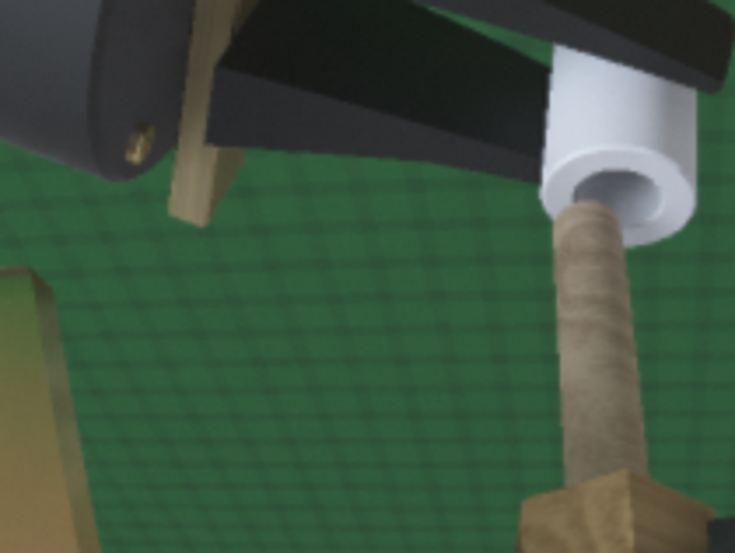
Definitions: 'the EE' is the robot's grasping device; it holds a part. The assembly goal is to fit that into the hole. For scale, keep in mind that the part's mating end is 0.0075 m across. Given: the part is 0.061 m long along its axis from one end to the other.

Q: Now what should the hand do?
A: Swing the part's back end 5° to the left and 12° away from the viewer, pivoting on its tip. Shift the part 3 mm to the right and 2 mm toward the viewer. Then push it straight in.
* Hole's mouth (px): (618, 200)
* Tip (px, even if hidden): (586, 225)
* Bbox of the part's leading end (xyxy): [557, 201, 616, 247]
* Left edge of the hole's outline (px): (576, 197)
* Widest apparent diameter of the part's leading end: 59 px
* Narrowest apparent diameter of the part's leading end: 46 px
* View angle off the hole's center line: 49°
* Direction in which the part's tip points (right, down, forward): [0.00, -0.73, 0.69]
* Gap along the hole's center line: 2 mm
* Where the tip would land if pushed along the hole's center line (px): (587, 211)
